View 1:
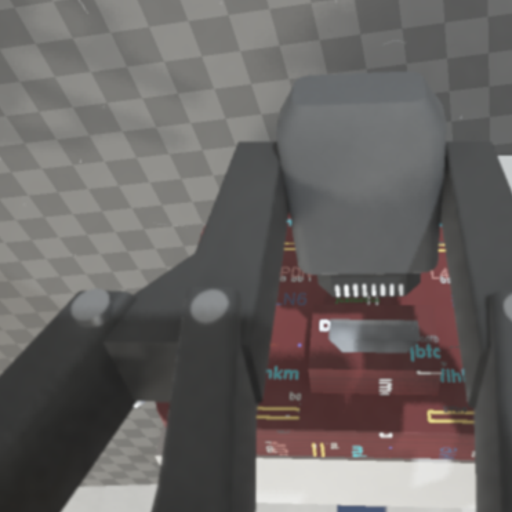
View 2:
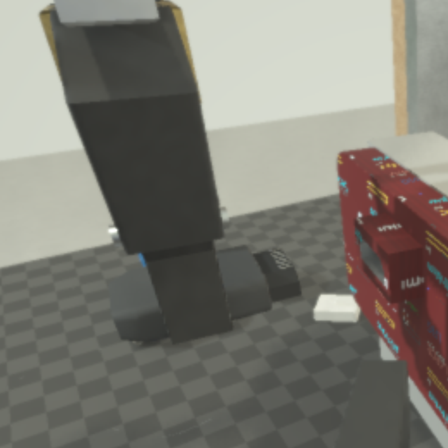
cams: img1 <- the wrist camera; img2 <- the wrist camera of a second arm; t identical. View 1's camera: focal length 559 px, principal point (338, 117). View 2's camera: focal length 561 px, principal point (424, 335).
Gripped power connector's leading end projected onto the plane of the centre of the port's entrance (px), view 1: (369, 348)

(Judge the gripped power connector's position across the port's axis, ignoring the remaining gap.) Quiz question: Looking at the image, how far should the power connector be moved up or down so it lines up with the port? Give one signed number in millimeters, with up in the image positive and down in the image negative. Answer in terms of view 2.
-2 mm
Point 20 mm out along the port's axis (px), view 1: (374, 286)
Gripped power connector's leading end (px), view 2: (289, 268)

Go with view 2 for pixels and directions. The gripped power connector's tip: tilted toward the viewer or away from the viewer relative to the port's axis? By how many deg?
1.4 degrees away

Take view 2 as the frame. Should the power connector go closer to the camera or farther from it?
Farther

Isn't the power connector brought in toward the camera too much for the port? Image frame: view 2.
Yes
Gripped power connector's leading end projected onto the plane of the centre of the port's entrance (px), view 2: (372, 251)

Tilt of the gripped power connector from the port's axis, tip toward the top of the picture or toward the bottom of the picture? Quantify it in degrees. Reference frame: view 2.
2.2 degrees up

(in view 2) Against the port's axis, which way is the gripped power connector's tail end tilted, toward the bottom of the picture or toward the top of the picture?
Down
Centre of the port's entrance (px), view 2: (371, 259)
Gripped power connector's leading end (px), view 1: (369, 281)
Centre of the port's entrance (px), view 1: (374, 335)
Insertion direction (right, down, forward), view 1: [0.03, 0.79, 0.62]
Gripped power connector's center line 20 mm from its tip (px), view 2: (223, 284)
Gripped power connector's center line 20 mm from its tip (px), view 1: (365, 215)
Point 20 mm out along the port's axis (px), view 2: (311, 272)
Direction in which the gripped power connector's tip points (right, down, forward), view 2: [0.89, -0.28, 0.36]

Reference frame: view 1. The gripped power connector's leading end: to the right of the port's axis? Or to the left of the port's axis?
Left

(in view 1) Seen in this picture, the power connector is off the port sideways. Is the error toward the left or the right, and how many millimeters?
Toward the left, 1 mm
